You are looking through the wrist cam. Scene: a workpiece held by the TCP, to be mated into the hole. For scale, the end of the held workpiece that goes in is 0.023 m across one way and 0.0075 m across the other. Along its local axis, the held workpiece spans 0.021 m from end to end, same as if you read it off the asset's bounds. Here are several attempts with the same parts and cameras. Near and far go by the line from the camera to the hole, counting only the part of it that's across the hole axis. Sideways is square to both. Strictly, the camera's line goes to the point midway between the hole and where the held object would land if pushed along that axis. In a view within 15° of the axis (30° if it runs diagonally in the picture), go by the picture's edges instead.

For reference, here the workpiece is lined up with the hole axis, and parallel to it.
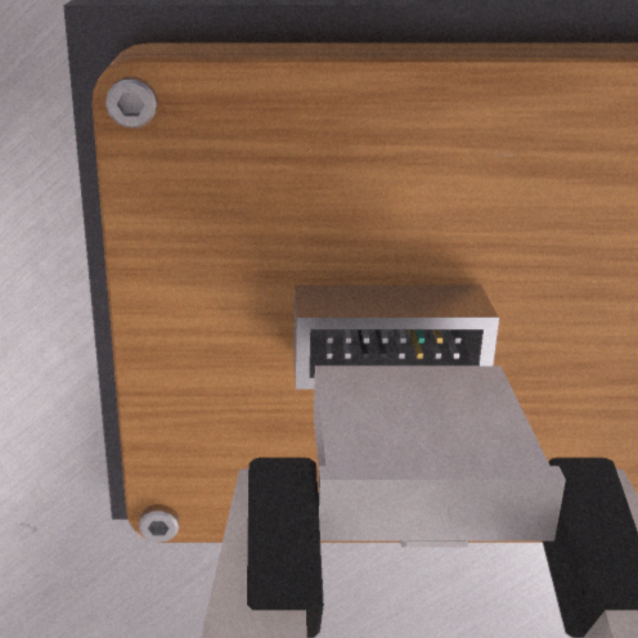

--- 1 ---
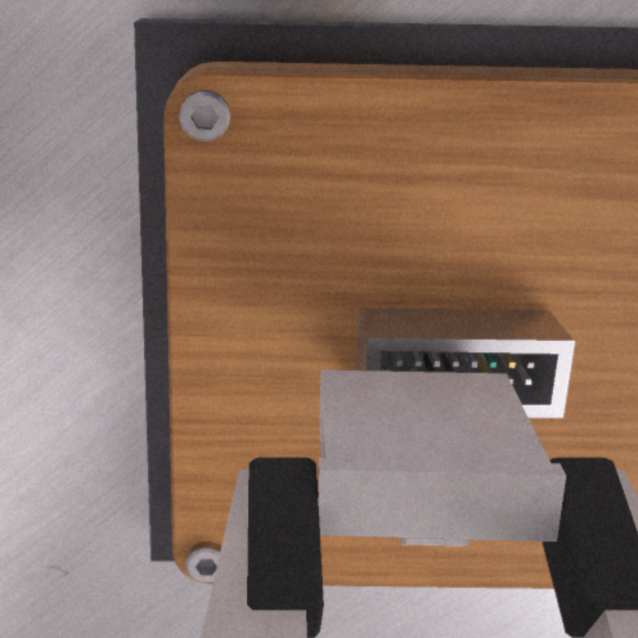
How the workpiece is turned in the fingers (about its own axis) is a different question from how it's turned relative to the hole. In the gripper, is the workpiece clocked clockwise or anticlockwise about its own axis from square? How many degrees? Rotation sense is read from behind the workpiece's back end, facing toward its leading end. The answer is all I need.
0°

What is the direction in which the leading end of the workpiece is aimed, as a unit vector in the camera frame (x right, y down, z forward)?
[0.04, -0.32, 0.95]

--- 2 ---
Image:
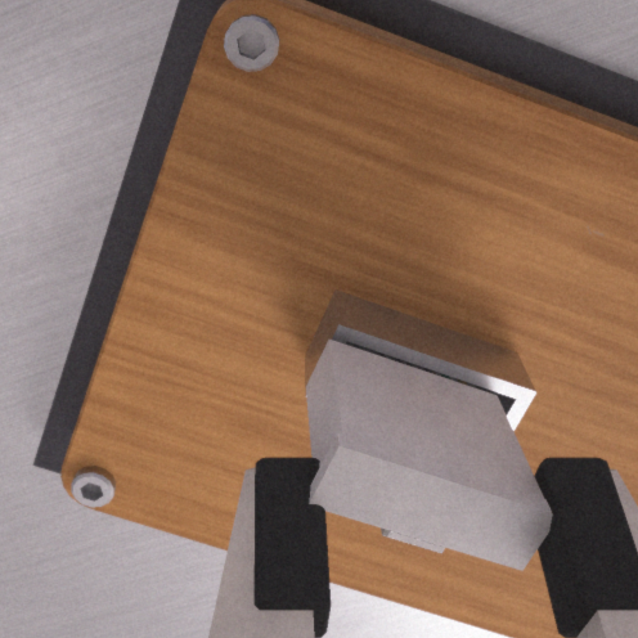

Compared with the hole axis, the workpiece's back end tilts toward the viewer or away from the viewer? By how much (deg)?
away, 1°

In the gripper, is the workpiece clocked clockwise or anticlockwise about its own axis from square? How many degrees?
clockwise, 21°

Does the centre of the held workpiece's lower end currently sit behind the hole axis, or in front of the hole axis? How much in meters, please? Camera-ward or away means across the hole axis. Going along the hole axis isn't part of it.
in front, 0.002 m

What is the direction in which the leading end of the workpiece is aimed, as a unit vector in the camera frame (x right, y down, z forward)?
[0.00, -0.39, 0.92]

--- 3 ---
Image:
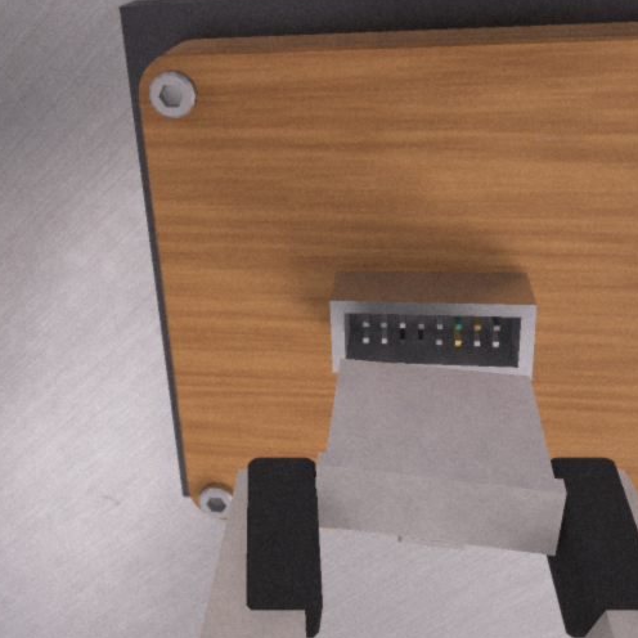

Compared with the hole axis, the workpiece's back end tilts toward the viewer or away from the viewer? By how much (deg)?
0°

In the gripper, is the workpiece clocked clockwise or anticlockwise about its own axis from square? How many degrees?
0°

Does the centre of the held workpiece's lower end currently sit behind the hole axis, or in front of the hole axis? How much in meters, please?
behind, 0.002 m

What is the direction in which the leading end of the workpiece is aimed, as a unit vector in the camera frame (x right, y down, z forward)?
[0.17, -0.38, 0.91]
